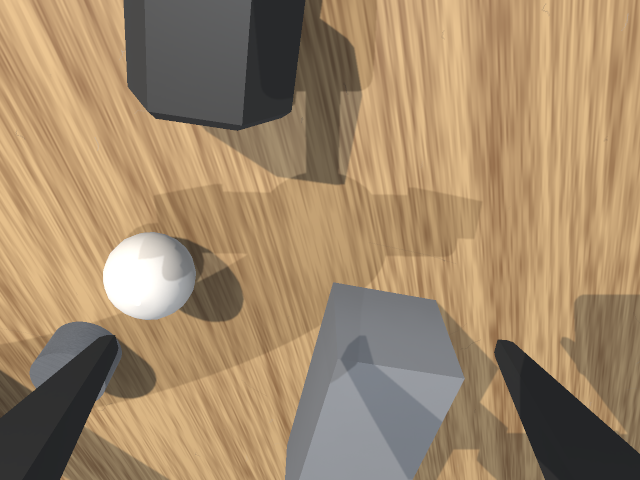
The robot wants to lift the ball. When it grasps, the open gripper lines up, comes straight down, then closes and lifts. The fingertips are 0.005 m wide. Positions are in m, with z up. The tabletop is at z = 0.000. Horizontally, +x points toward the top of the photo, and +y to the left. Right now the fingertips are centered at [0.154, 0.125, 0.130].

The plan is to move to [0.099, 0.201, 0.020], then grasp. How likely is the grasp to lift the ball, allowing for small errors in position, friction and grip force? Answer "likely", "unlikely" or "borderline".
likely

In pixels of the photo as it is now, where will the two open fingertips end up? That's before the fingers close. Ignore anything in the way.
[66, 272] and [243, 274]

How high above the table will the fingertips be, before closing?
0.020 m
